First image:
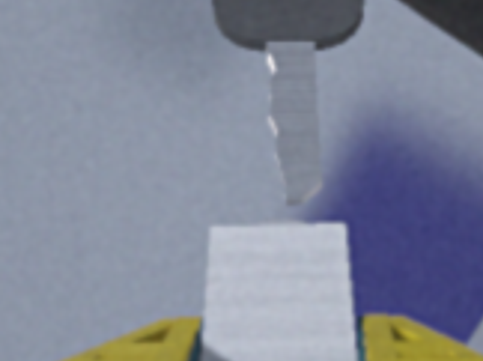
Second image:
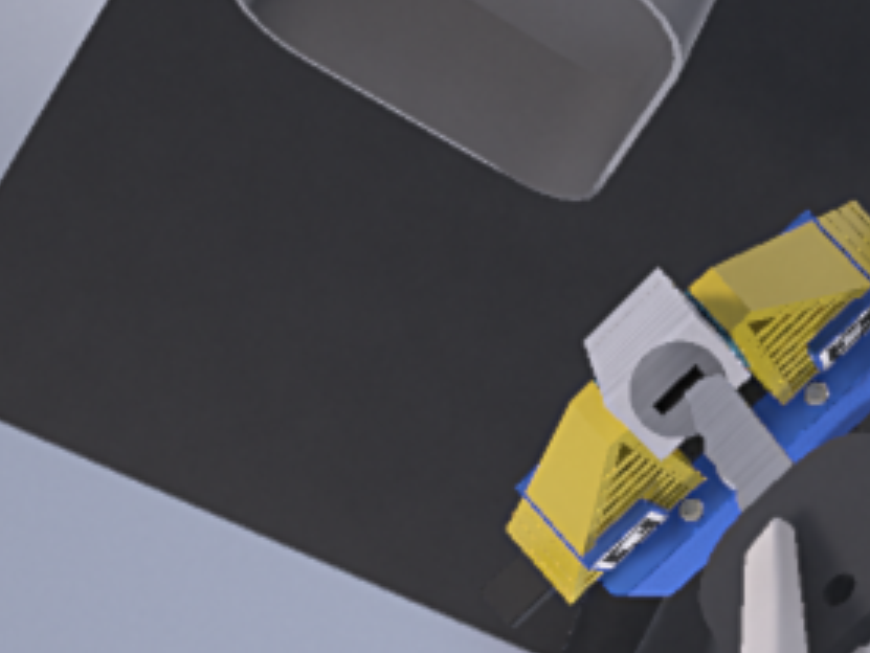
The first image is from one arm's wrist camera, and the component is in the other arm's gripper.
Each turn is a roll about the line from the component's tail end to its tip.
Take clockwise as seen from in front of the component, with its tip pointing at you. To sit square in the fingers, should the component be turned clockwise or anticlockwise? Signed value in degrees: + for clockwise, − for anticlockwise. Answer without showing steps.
15

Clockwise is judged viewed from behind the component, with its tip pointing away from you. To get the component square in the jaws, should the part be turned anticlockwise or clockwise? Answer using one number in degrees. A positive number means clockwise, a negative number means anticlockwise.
-15
